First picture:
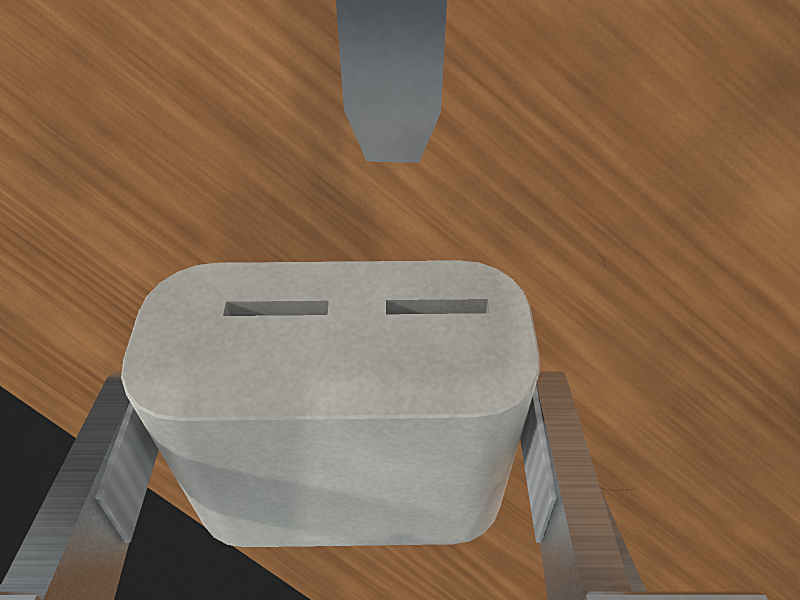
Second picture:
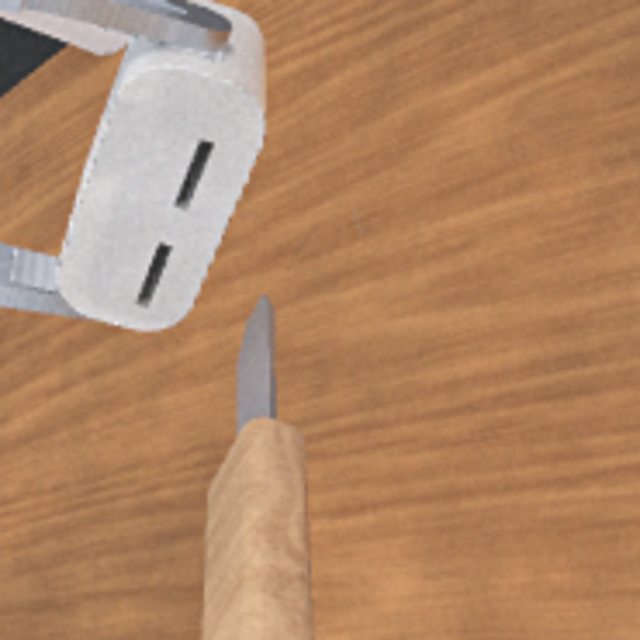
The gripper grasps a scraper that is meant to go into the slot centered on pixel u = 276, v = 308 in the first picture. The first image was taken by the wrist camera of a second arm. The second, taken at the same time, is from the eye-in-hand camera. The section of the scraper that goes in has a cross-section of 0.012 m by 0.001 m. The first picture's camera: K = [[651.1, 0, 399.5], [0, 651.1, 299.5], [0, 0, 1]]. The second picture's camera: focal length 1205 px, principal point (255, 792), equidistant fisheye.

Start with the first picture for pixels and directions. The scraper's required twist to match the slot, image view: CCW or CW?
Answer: CCW
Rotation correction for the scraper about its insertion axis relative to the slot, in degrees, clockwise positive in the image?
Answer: -3.1
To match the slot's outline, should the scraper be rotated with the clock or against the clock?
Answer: against
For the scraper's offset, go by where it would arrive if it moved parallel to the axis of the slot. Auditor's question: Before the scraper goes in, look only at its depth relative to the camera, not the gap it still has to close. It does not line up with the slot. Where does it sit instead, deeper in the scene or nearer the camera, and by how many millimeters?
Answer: Deeper in the scene, 15 mm
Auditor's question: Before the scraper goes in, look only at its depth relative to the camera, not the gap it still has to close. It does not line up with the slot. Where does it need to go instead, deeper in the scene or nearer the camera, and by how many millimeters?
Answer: Nearer the camera, 15 mm
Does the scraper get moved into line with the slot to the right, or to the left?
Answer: left
